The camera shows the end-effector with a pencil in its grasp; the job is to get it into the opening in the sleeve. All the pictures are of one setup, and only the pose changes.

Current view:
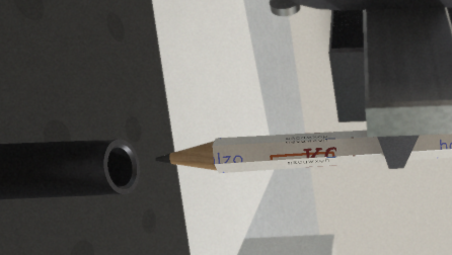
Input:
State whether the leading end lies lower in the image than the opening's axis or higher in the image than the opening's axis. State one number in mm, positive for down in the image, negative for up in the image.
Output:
-1.6
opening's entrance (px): (123, 166)
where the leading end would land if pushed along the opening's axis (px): (124, 160)

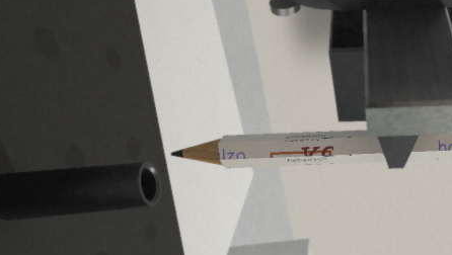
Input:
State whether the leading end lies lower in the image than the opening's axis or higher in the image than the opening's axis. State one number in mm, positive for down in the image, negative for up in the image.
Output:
-8.6
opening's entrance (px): (150, 184)
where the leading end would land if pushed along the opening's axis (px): (126, 157)
